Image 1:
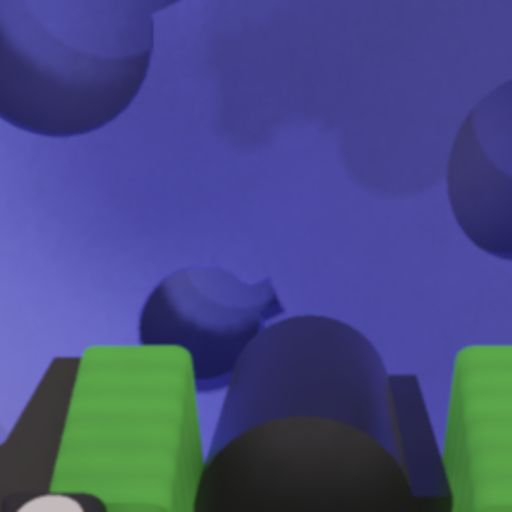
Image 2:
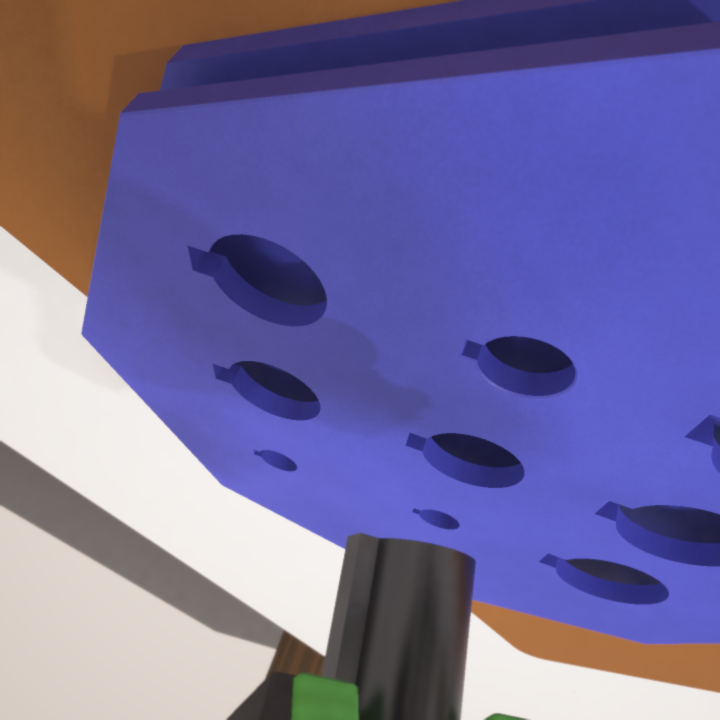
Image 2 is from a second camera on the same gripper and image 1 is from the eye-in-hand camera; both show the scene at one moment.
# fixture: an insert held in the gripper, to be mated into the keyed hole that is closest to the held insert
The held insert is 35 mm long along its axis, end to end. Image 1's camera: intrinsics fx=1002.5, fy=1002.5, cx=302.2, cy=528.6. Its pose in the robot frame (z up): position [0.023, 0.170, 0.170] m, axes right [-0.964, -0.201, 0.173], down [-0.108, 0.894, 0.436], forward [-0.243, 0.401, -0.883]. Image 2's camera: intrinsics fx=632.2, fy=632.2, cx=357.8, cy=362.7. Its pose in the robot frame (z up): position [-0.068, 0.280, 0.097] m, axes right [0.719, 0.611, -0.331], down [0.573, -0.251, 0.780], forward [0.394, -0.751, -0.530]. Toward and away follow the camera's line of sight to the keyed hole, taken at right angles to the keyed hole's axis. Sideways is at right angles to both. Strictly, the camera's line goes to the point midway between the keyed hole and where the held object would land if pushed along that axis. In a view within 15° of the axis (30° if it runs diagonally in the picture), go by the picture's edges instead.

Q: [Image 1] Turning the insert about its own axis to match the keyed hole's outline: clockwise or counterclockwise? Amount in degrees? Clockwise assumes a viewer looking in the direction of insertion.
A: counterclockwise, 24 degrees

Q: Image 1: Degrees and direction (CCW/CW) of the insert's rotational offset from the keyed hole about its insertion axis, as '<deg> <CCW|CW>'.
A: 24 CW

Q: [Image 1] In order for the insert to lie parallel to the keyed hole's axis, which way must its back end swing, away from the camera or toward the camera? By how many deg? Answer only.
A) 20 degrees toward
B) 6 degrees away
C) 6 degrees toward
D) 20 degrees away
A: B

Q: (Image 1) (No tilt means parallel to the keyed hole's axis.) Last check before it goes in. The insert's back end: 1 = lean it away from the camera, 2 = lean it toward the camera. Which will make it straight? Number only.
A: 1

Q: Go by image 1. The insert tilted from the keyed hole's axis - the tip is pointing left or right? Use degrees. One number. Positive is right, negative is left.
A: 10
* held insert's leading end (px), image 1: (309,394)
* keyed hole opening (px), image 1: (203,331)
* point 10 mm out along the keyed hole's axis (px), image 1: (209,350)
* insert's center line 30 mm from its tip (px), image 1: (305,497)
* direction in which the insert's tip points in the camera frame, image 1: [0.02, -0.41, 0.91]
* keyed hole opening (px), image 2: (524,369)
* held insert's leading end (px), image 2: (419,553)
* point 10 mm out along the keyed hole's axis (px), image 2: (514,411)
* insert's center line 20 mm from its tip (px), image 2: (400,692)
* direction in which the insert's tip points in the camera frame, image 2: [0.18, -0.87, 0.45]
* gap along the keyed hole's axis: 42 mm
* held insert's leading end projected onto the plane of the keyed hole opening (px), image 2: (478,353)
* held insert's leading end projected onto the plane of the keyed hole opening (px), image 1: (259,306)

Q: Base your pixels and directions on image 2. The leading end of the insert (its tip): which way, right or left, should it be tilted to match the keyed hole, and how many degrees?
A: Right, 9°

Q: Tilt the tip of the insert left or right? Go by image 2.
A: Right

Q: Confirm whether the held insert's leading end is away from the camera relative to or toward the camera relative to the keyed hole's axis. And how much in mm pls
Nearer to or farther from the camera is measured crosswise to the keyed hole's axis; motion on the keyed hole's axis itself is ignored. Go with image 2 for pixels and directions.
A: toward, 1 mm
